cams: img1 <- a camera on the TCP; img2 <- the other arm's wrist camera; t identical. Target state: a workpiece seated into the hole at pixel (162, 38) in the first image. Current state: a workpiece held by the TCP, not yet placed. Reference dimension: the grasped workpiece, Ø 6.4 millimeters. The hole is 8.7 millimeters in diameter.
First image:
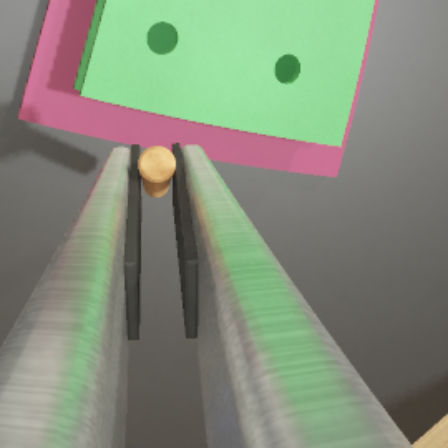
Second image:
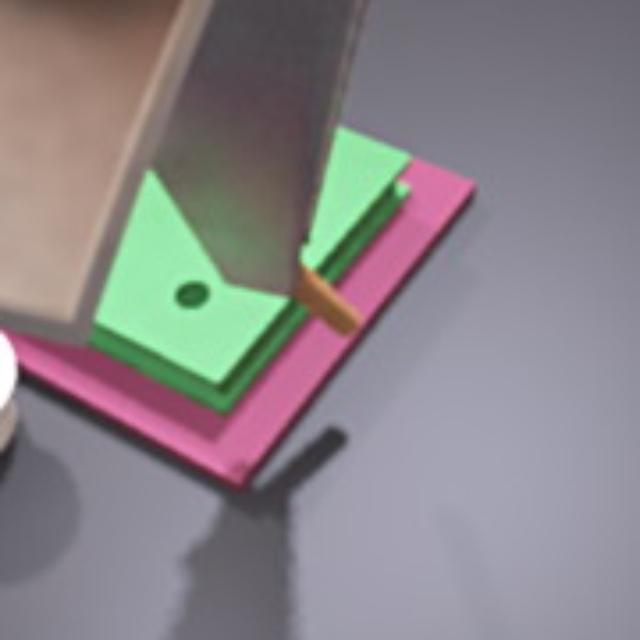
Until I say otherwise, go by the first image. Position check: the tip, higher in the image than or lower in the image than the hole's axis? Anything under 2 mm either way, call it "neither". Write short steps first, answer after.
Tip at (155, 185), hole at (162, 38)
Gap along the axis ≈ 5.6 mm
Pushed straight in, it lands at (149, 179)
Its miss has a component of 140.9 px down in the image
Scale that way ≈ 3.7 px/mm
Offset = 140.9 / 3.7 = 38.1 mm
=> lower

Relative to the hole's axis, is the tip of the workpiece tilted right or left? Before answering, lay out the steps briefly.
Tip at (155, 185)
50 mm back along its center line: (156, 164)
If it were straight, that would be at (236, 267)
The difference has a component of 71.2 px left
At about 5.45 px/mm, that's 71.2 / 5.45 = 13.1 mm
Its tail end leans asin(13.1 / 50) = 15° that way, so its tip points right
=> right

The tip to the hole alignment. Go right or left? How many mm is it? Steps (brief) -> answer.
Tip at (155, 185), hole at (162, 38)
Gap along the axis ≈ 5.6 mm
Pushed straight in, it lands at (149, 179)
Its miss has a component of 12.4 px left
Scale that way ≈ 3.69 px/mm
Offset = 12.4 / 3.69 = 3.4 mm
=> 3.4 mm right

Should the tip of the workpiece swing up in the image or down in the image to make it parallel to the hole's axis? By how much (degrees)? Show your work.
Tip at (155, 185)
50 mm back along its center line: (156, 164)
If it were straight, that would be at (236, 267)
The difference has a component of 100.7 px up in the image
At about 5.13 px/mm, that's 100.7 / 5.13 = 19.6 mm
Its tail end leans asin(19.6 / 50) = 23° that way, so its tip points down in the image
=> 23° up
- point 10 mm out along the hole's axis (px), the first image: (174, 41)
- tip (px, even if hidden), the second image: (348, 324)
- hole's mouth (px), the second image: (192, 295)
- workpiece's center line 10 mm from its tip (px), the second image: (325, 303)
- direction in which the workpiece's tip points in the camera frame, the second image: [0.47, 0.31, 0.82]
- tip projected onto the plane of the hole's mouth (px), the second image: (349, 340)

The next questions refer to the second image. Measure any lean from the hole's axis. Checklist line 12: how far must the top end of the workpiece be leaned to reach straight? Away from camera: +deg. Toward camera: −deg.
4°

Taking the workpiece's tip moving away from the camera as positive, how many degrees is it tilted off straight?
4°
